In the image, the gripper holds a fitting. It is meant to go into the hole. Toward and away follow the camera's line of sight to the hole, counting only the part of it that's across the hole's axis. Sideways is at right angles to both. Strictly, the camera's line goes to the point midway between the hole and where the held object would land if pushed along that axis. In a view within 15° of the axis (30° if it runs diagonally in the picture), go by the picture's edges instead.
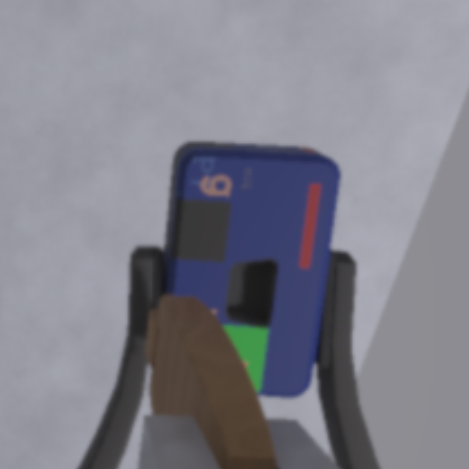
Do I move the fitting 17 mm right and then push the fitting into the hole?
No. Tilt the fitting's back end 12° to the near side, pivoting on its tip. Then make that move, and push it straight in.
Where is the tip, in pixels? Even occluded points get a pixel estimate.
(166, 332)
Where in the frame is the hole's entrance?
(251, 292)
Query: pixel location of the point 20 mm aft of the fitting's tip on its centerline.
(188, 383)
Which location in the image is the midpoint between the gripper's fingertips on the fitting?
(211, 448)
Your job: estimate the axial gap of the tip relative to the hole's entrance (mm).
5
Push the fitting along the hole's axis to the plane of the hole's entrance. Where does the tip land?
(165, 325)
